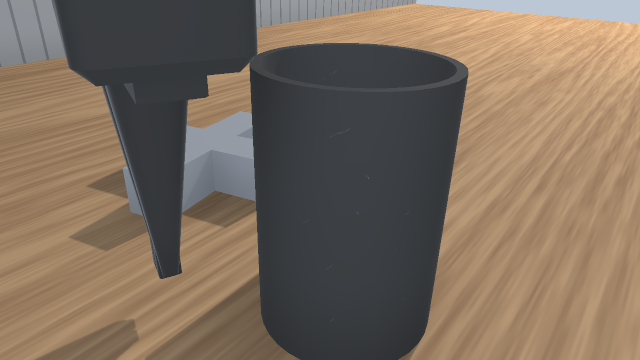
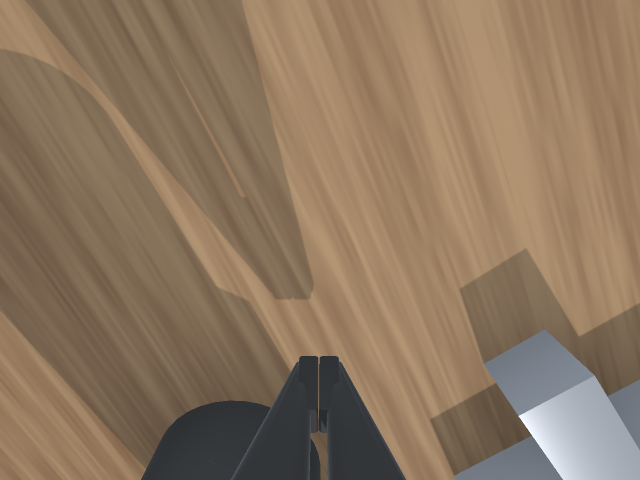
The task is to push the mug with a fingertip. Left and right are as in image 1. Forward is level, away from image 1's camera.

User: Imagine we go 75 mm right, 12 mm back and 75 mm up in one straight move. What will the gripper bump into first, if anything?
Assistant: The mug
